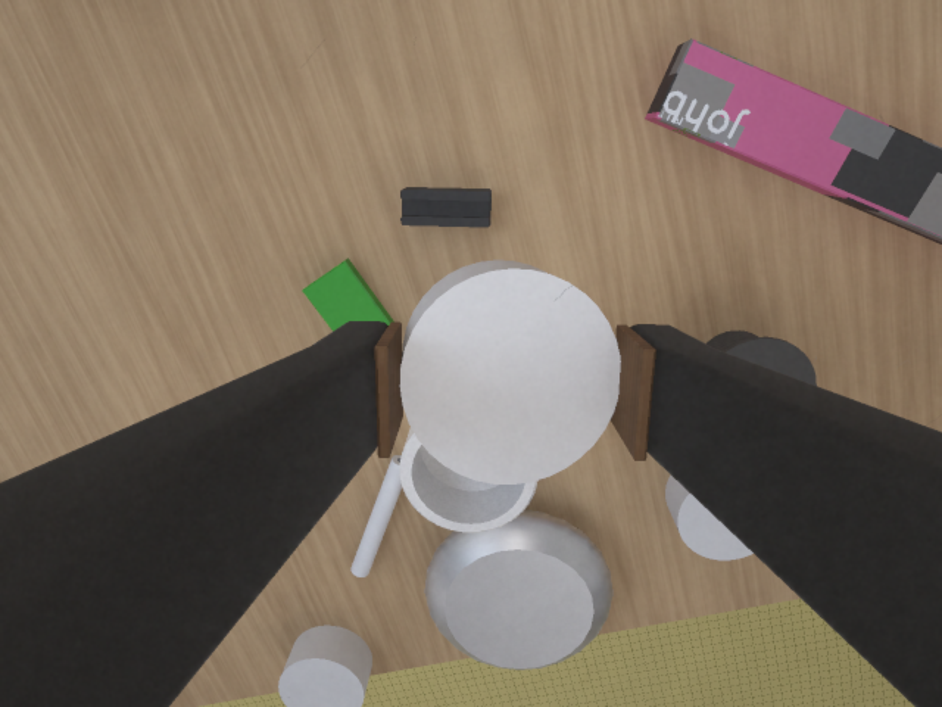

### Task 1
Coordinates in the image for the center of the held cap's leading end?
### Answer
(497, 355)
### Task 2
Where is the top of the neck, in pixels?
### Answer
(468, 475)
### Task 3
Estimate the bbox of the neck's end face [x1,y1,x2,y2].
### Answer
[402, 414, 535, 531]
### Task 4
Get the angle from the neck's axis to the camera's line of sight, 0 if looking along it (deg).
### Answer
31.1°
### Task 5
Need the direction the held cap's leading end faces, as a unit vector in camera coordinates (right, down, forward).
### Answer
[-0.09, -0.23, 0.97]
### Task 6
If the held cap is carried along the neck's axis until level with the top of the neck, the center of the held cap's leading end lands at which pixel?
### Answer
(497, 348)
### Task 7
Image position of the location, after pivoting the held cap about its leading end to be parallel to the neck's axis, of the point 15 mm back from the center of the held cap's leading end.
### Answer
(496, 383)
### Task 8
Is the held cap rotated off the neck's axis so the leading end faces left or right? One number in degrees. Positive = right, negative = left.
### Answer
-7.6
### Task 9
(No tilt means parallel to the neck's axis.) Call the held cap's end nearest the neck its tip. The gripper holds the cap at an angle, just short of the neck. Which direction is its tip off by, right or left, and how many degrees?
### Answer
Left, 7.6 degrees
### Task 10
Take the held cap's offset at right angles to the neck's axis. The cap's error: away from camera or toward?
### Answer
Toward the camera.
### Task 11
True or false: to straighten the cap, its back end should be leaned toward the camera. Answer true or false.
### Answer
false
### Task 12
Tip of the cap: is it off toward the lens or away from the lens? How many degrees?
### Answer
Away from the lens, 7.0°
